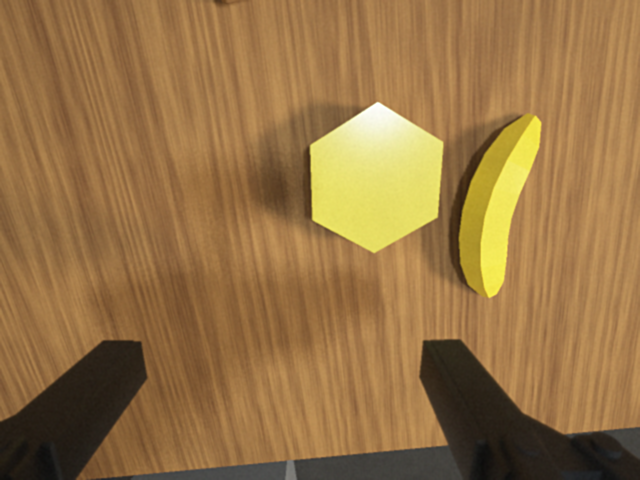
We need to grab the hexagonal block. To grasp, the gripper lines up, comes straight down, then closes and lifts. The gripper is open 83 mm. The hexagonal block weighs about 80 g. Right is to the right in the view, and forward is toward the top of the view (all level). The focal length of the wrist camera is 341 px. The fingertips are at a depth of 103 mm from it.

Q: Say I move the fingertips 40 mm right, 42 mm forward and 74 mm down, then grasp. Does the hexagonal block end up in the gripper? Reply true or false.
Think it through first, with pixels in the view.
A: Open fingertips: (291, 185) and (466, 186)
Their height above the table: 33 mm
Way in: clear.
Between the pads: nothing. They close 8 mm short of it.
Answer: false
